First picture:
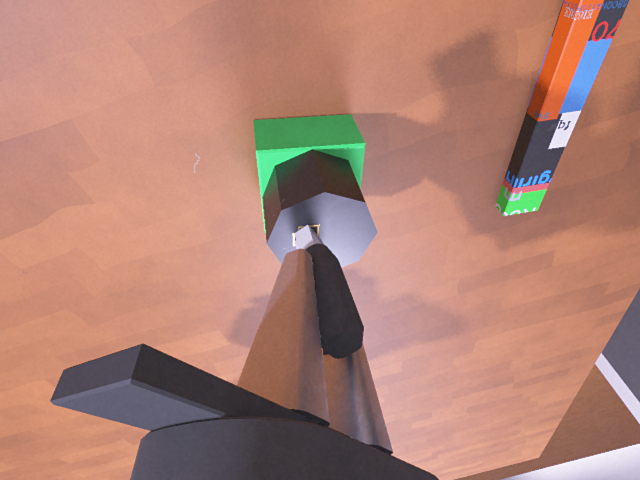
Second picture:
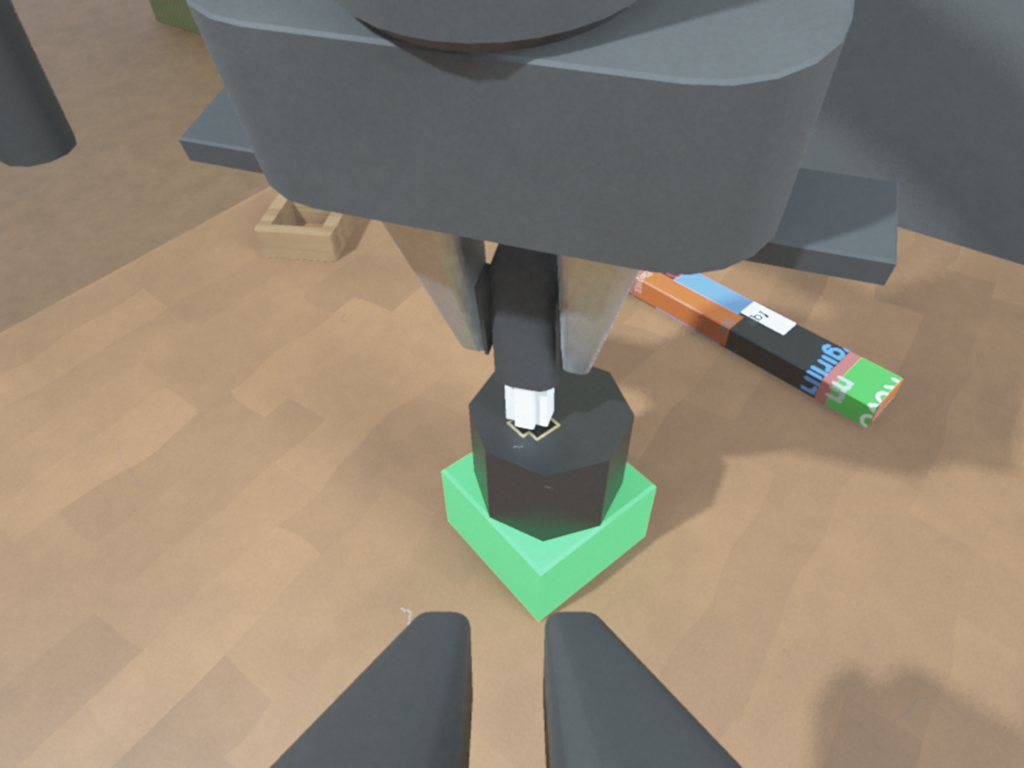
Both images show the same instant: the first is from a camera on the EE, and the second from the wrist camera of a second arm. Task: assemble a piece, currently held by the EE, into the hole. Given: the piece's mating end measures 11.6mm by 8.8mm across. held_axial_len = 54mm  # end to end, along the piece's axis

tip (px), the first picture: [308, 237]
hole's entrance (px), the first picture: [308, 238]
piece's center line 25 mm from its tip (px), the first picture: [321, 279]
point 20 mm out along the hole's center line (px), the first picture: [316, 274]
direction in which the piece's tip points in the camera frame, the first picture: [-0.21, -0.61, 0.76]
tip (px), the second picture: [530, 414]
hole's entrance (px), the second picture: [532, 418]
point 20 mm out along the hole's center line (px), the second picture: [533, 367]
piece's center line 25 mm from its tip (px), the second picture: [528, 342]
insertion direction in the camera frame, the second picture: [0.01, 0.70, 0.71]
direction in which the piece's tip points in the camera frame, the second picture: [0.03, 0.76, 0.65]
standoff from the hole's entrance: 0.7 mm
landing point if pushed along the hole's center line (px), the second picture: [530, 416]
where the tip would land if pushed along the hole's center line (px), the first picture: [308, 236]
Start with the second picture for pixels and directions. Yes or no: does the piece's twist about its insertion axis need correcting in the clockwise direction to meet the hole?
Yes
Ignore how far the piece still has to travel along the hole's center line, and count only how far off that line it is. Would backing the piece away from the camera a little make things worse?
Yes
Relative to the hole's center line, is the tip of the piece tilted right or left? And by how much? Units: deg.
right, 1 degree
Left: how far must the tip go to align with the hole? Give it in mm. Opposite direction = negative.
-0.7
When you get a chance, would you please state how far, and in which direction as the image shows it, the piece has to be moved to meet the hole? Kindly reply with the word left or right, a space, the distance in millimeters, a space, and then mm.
right 0.7 mm
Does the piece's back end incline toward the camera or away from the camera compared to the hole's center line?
away
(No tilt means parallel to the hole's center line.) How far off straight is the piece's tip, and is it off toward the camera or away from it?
5°, toward the camera
